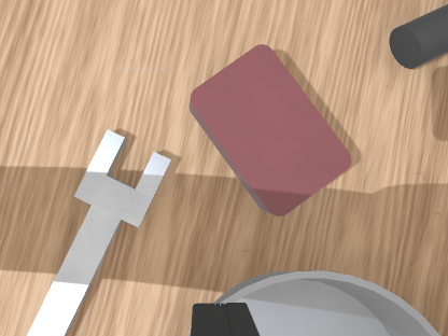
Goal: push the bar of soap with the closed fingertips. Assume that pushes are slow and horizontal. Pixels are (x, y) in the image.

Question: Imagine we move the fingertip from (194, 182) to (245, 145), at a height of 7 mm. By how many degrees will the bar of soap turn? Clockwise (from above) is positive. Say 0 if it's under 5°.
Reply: 0
